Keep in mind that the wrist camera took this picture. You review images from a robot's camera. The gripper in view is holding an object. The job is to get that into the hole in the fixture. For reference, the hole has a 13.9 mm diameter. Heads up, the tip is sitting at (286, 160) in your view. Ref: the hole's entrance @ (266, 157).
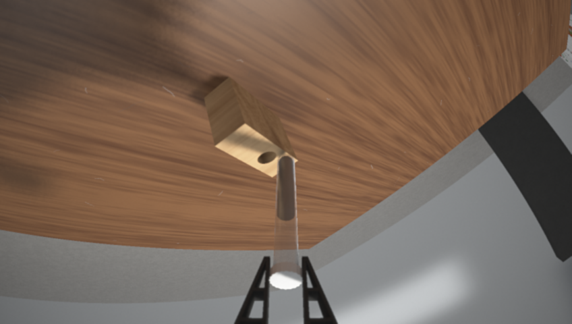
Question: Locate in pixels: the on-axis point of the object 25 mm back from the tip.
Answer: (286, 183)

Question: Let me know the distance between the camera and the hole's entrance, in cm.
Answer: 20.8 cm

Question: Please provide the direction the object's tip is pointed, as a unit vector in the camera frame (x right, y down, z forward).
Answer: [0.00, -0.55, 0.84]

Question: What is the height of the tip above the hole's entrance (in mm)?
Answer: 7.3 mm

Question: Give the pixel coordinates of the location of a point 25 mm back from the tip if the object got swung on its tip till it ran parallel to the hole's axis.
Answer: (298, 191)

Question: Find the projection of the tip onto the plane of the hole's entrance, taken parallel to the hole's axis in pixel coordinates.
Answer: (282, 152)

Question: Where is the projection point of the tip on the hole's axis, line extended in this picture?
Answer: (270, 166)

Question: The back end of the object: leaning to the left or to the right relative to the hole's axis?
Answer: Left

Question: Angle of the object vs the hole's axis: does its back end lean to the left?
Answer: Yes

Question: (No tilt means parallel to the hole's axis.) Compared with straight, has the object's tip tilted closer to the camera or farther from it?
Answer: Farther from the camera.

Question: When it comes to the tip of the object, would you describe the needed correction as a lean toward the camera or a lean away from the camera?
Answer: Toward
